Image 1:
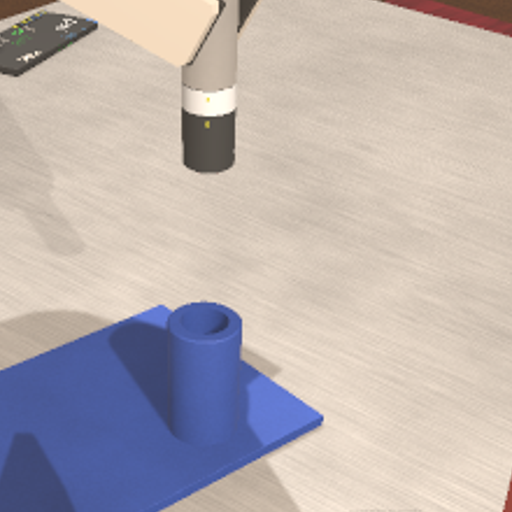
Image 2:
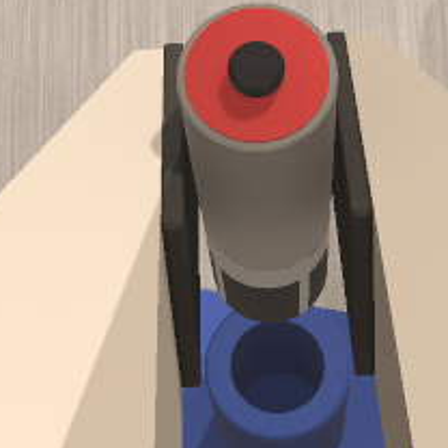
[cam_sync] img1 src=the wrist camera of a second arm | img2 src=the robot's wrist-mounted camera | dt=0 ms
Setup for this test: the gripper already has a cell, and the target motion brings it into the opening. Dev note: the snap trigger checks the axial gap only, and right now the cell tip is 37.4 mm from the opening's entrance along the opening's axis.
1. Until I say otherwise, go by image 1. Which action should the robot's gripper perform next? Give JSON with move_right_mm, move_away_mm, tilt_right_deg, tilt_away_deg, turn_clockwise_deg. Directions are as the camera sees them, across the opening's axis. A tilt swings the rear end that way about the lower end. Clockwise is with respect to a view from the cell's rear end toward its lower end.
{"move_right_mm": -0.1, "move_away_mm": 0.1, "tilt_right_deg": 1, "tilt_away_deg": 0, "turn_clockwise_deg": 0}
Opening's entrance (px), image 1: (204, 321)
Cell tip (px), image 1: (208, 163)
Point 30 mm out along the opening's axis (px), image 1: (207, 196)
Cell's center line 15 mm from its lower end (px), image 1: (209, 89)
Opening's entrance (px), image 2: (277, 366)
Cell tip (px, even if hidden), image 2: (270, 268)
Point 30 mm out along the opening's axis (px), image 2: (271, 292)
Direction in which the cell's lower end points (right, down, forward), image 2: [0.05, 0.36, 0.93]
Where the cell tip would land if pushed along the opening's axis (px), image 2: (277, 364)
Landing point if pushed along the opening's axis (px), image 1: (205, 321)
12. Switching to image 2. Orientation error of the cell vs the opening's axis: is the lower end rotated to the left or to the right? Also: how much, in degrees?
0°
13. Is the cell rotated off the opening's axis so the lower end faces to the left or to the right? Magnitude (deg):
0°
